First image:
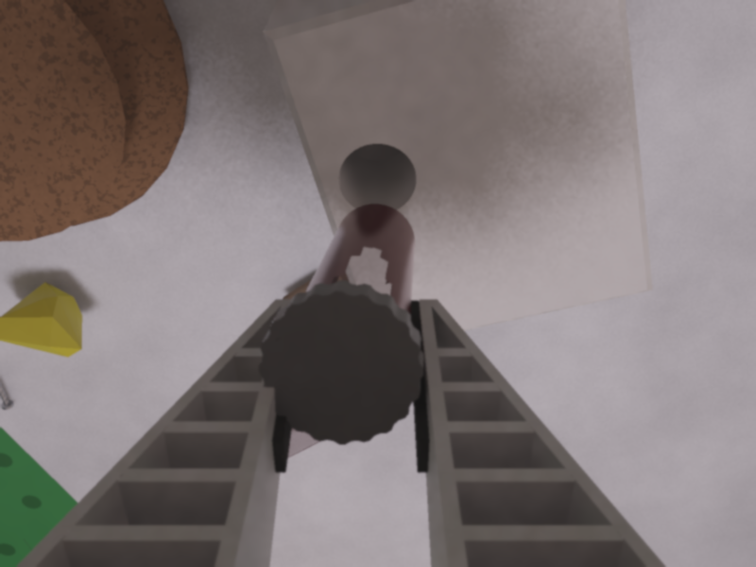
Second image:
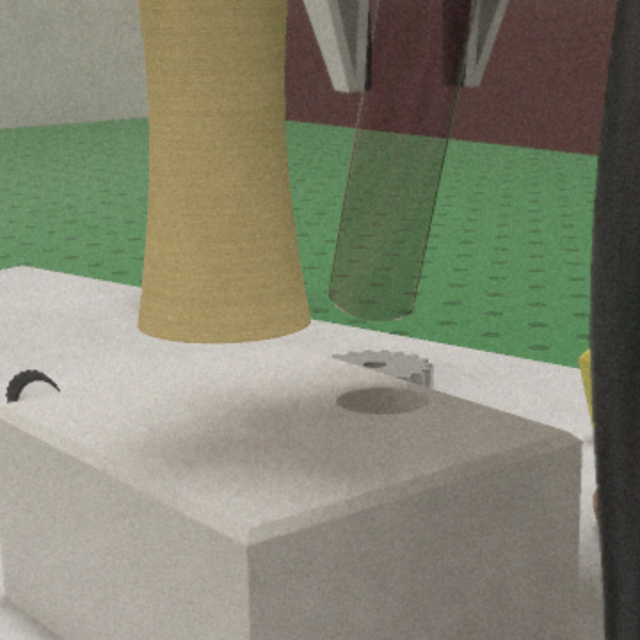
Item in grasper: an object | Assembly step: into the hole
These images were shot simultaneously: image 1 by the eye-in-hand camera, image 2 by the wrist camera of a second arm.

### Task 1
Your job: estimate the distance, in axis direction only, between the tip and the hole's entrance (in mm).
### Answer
19.5 mm
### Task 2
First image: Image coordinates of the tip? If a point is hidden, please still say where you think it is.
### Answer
(375, 241)
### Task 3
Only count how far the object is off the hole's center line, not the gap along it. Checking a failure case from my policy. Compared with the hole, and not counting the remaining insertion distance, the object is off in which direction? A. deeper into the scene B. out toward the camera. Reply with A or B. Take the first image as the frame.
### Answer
A
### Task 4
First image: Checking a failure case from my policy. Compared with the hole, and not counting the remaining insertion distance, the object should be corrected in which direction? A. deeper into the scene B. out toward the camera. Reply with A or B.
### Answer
B
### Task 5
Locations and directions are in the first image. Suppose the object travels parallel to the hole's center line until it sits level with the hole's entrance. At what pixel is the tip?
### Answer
(375, 203)
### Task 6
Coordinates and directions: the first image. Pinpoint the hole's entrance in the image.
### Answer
(377, 180)
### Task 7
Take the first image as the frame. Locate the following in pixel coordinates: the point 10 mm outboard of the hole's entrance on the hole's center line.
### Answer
(377, 198)
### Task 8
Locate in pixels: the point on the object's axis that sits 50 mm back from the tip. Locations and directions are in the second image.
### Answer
(414, 71)
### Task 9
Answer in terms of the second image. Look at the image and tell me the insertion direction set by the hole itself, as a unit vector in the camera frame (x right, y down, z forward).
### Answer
[0.02, 0.97, 0.26]
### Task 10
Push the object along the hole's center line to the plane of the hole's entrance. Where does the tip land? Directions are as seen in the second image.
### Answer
(371, 392)
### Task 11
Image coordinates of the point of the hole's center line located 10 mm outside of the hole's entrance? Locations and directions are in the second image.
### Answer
(382, 354)
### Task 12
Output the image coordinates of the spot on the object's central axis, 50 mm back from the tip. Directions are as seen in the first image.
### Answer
(356, 311)
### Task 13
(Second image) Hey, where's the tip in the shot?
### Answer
(370, 302)
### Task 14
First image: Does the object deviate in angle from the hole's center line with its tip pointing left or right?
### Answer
right
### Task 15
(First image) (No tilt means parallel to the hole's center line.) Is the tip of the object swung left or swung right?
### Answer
It's swung right.
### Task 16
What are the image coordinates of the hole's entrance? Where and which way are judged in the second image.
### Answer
(382, 400)
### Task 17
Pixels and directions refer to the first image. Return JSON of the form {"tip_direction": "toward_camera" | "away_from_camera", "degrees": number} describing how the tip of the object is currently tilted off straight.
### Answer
{"tip_direction": "away_from_camera", "degrees": 16}
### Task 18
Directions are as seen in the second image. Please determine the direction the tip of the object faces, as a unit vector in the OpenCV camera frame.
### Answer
[-0.15, 0.87, 0.47]
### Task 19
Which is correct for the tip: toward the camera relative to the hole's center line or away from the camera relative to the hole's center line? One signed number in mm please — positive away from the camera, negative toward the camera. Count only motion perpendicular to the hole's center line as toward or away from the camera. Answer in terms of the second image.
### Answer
6.0
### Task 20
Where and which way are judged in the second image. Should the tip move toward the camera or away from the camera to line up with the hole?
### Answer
toward
